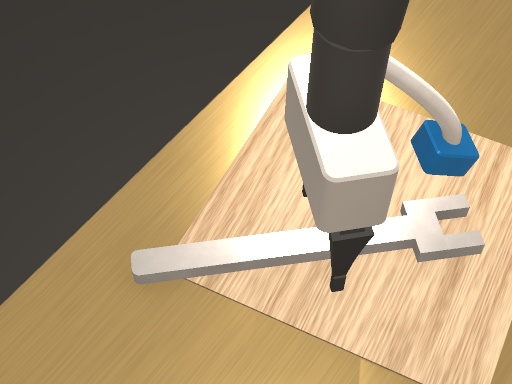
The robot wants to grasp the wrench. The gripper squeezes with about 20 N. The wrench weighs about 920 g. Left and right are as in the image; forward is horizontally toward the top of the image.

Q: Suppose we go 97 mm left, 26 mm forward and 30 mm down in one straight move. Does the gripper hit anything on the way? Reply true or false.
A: true
